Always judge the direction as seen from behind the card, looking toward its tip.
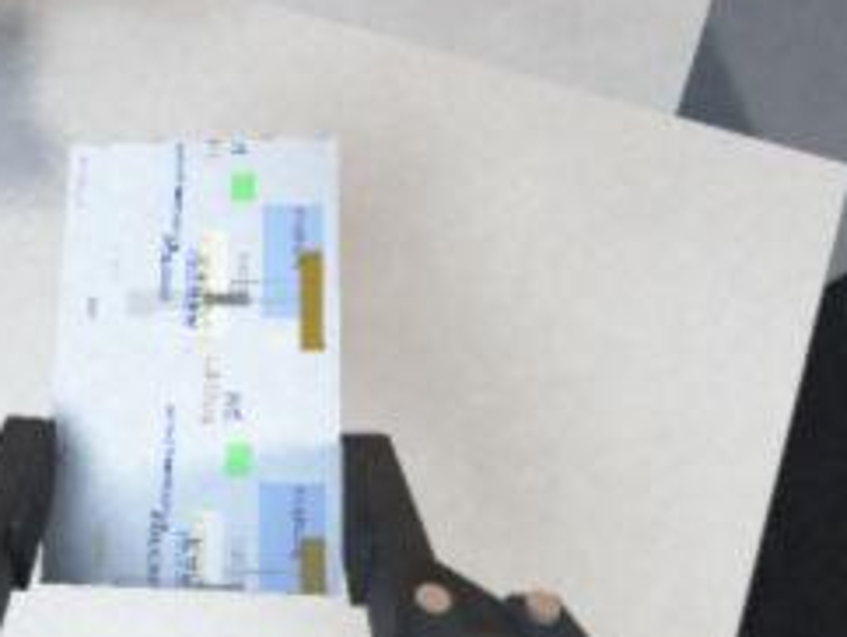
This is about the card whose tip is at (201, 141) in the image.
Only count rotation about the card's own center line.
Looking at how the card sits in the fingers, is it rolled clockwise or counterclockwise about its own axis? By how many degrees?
counterclockwise, 8.4°

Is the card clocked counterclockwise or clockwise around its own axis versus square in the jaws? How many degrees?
counterclockwise, 8.4°
